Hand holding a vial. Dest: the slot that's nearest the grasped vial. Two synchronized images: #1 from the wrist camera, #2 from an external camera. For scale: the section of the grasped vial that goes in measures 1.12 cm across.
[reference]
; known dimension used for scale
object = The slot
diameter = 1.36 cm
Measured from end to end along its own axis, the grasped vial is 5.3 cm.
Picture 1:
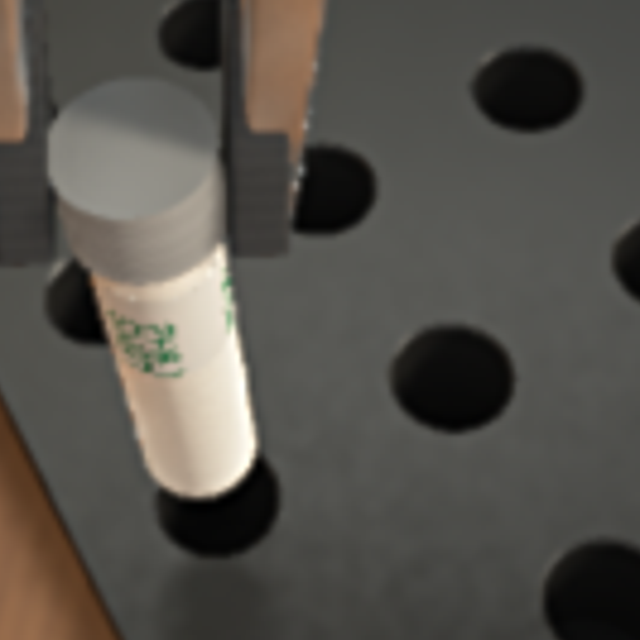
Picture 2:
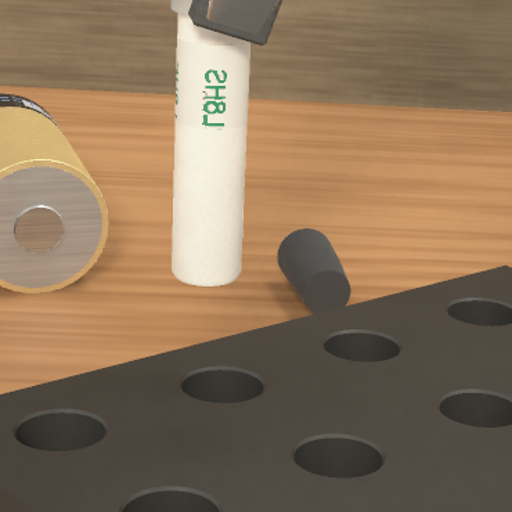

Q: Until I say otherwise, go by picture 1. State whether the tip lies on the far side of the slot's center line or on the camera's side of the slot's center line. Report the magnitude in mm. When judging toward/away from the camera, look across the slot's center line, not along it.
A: Camera's side, 3.3 mm

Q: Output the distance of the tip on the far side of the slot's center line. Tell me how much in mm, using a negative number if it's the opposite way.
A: -3.3

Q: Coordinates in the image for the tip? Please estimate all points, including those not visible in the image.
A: (199, 448)

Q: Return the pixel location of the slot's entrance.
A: (216, 497)

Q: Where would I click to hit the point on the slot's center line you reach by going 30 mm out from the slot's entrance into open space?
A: (188, 370)

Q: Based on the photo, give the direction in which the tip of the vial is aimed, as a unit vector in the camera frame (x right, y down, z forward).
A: [0.12, 0.60, 0.79]

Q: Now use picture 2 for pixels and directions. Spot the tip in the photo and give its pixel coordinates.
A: (206, 274)

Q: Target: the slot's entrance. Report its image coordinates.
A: (222, 384)

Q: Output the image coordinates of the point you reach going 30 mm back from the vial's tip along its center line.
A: (212, 94)

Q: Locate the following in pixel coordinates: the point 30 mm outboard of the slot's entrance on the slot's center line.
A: (229, 213)

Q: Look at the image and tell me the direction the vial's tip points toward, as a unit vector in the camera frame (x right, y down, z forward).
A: [-0.07, 0.95, 0.32]

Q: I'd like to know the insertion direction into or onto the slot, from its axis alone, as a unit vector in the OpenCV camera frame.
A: [-0.07, 0.95, 0.32]

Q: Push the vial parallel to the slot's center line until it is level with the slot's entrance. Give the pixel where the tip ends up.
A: (202, 385)

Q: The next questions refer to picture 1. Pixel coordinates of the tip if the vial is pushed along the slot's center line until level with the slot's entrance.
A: (217, 526)

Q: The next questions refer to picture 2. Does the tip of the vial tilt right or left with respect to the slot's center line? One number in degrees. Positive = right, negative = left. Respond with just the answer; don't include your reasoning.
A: 0.0
